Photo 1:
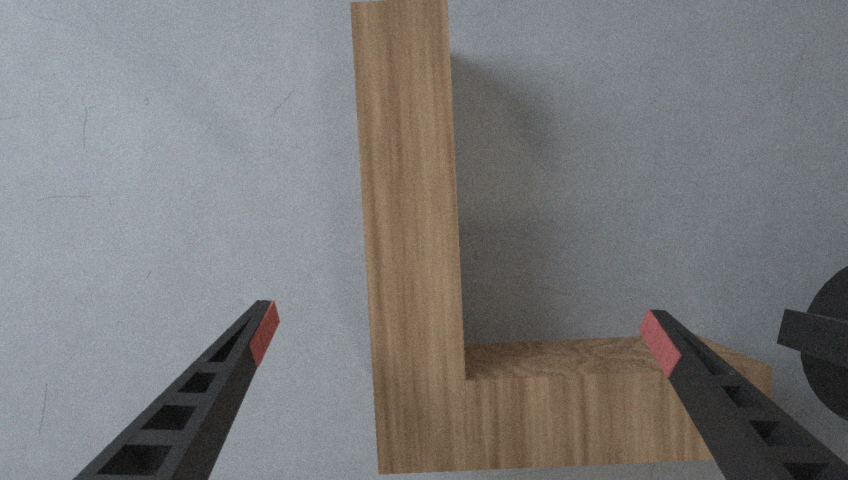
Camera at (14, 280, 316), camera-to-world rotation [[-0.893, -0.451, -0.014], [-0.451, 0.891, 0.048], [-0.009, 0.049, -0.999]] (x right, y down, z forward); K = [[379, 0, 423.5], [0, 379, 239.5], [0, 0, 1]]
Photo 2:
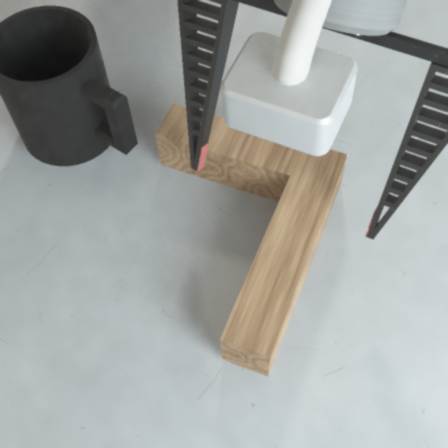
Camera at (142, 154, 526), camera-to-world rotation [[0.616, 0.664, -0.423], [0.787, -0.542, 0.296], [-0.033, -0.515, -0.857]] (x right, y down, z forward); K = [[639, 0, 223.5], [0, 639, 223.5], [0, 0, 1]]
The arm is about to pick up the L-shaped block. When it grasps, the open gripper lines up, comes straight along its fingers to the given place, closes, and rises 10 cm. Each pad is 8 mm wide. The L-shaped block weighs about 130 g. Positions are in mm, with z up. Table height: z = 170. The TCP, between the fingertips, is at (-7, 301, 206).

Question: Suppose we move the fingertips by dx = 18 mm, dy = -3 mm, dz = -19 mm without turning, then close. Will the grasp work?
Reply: Yes.

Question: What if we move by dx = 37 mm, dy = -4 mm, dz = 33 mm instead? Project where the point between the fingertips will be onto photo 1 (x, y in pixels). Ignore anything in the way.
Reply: (320, 259)

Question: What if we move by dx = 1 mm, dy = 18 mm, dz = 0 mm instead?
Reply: (429, 368)
